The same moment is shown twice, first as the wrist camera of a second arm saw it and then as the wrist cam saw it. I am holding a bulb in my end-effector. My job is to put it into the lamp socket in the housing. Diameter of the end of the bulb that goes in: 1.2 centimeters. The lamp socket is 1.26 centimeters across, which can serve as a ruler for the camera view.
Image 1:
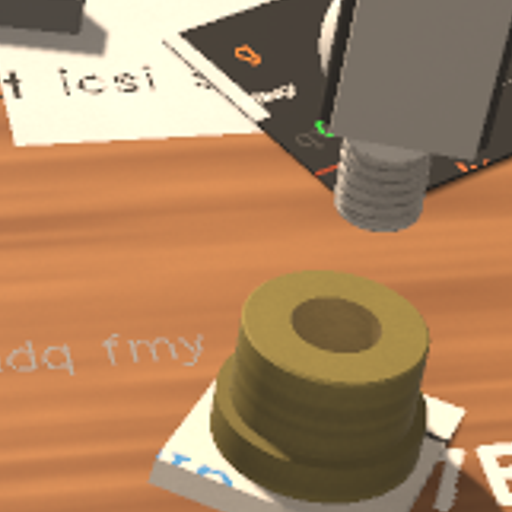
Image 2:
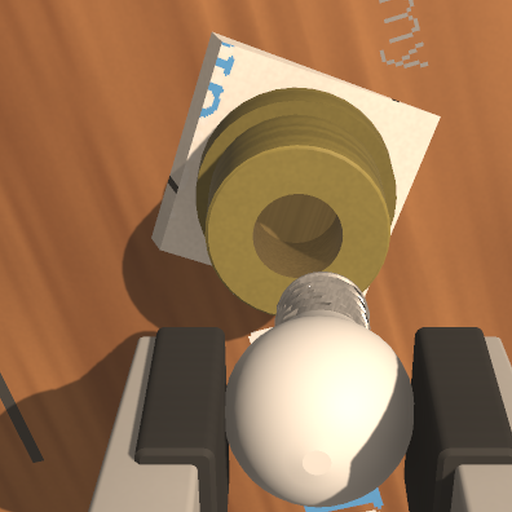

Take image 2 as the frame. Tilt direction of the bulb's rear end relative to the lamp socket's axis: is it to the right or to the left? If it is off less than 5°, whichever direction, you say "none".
none
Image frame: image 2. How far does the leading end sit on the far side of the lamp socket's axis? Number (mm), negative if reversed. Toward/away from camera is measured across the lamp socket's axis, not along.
3
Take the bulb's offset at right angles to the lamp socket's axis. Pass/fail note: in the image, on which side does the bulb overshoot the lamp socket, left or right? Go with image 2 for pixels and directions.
Right
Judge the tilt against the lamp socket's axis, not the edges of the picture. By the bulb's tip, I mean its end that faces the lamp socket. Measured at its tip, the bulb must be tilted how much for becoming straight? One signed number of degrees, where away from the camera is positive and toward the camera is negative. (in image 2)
-2.5°
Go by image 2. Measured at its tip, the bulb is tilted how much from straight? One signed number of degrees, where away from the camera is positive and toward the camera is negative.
+2.5°
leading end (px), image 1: [377, 207]
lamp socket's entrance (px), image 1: [336, 324]
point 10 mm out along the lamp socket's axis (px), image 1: [348, 265]
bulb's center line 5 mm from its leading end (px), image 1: [382, 176]
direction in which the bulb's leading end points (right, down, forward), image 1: [-0.09, 0.75, 0.65]
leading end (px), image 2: [322, 312]
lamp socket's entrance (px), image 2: [297, 236]
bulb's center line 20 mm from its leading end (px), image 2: [319, 388]
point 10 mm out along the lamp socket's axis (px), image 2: [299, 267]
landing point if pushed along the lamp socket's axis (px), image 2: [318, 253]
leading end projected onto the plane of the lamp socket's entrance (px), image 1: [355, 315]
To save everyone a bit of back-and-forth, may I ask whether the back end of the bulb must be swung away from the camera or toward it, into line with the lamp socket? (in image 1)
Away
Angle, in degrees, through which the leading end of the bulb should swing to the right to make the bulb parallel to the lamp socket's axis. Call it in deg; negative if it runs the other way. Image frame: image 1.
-2.1
